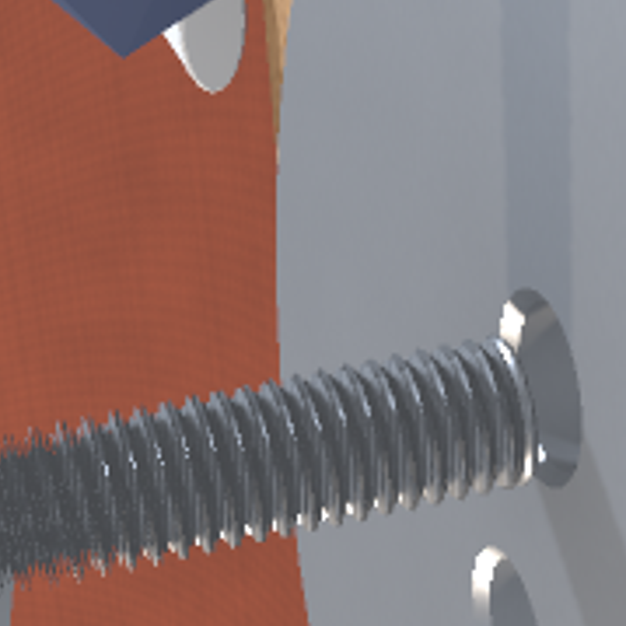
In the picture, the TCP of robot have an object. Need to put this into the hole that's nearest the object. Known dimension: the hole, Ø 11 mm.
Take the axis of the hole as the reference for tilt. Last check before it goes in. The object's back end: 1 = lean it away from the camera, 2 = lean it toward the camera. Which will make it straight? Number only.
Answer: 2

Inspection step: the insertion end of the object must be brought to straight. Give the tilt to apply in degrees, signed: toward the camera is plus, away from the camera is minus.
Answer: -5°

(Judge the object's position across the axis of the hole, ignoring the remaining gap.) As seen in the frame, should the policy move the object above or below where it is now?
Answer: Above

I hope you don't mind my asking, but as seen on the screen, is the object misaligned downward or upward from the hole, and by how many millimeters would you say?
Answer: Downward, 1.0 mm
